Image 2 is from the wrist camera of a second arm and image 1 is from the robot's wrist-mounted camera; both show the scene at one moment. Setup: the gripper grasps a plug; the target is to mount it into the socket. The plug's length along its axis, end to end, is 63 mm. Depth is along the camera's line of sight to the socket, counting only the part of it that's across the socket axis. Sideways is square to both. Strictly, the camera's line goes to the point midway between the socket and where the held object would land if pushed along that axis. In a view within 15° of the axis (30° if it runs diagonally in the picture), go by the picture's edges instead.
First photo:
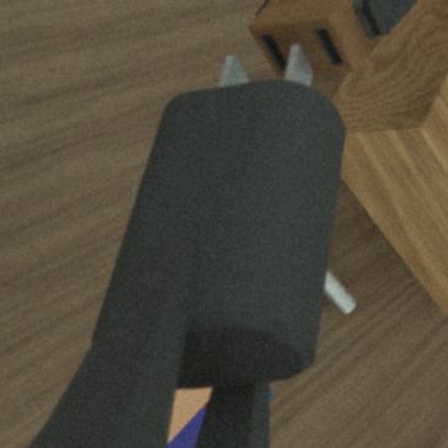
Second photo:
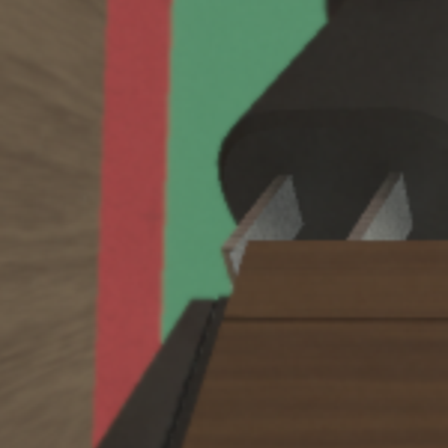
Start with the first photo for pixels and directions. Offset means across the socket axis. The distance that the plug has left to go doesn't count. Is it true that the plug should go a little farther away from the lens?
No

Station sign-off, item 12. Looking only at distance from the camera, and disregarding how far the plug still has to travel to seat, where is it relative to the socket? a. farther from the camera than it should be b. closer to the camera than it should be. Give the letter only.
a

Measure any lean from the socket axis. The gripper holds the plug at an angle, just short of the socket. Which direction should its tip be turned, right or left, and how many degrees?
Right, 18 degrees

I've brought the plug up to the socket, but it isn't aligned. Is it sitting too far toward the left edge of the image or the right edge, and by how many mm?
The left edge, 3 mm

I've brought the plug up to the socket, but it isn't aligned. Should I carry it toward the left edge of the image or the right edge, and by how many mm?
The right edge, 3 mm

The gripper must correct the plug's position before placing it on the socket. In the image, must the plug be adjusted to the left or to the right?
To the right

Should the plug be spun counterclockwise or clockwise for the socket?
Counterclockwise

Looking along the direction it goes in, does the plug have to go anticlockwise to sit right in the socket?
Yes
